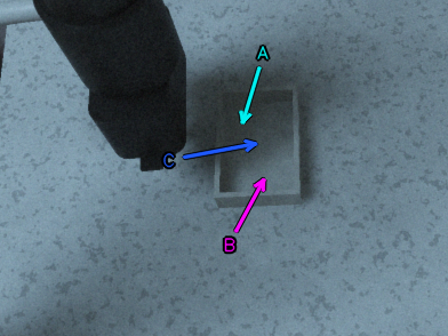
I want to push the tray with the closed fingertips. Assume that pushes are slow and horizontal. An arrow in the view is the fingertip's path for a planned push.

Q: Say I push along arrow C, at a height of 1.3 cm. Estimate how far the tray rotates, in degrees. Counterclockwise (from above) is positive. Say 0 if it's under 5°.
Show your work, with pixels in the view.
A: The push goes from (184, 157) to (255, 143).
In the view, it goes mostly right.
The center of mass is at (259, 147).
The push's line passes through the center of mass.
Pushing right, through the center of mass, slides it with almost no turn.
Answer: 0
